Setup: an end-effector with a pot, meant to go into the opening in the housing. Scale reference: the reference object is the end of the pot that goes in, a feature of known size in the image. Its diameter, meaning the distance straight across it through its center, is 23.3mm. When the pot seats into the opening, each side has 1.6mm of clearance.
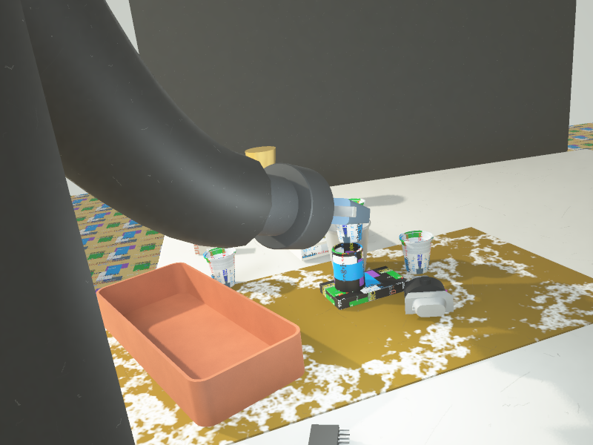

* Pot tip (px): (350, 239)
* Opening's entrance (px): (347, 247)
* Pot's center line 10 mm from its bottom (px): (349, 230)
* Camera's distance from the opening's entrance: 50.9 cm
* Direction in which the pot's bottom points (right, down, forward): [0.11, 0.97, 0.23]
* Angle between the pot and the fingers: 73°
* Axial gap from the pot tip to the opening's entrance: 1.2 mm
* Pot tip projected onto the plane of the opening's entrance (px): (350, 240)
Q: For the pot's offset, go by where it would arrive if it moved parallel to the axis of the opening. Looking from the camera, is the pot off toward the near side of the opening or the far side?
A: Far side
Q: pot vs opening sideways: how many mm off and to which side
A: 4.1 mm, right
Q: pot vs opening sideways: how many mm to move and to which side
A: 4.1 mm, left
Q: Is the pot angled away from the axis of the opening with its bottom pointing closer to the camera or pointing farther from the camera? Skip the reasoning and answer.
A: Closer
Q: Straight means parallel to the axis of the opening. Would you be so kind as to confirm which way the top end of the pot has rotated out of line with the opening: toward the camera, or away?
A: Away
